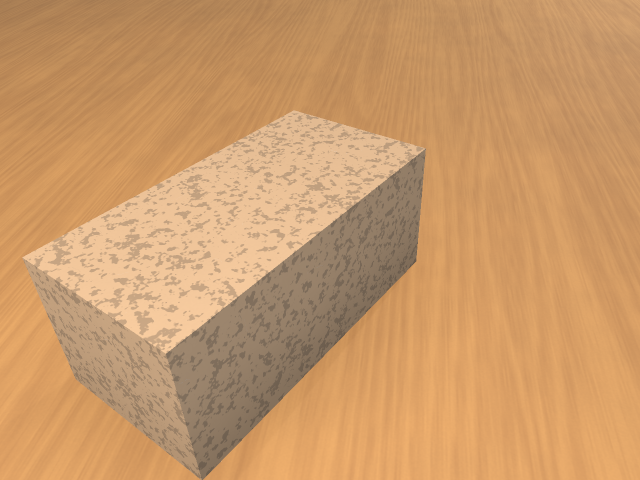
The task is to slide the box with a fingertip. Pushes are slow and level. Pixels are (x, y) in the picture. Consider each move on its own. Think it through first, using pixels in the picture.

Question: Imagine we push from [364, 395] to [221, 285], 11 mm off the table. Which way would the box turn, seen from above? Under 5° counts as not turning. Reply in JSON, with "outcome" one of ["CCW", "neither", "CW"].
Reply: Center of mass: [256, 259]
Looking along the push, its line passes 8 mm left of the center of mass.
Pushing on the left turns it clockwise.
Answer: {"outcome": "CW"}

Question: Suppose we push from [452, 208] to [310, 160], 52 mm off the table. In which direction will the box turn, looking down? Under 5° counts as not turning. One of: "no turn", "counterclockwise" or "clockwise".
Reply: Center of mass: [256, 259]
Looking along the push, its line passes 38 mm right of the center of mass.
Pushing on the right turns it counterclockwise.
Answer: counterclockwise

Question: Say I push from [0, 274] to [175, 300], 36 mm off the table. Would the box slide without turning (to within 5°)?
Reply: Center of mass: [256, 259]
Looking along the push, its line passes 35 mm right of the center of mass.
Pushing on the right turns it counterclockwise.
Answer: No
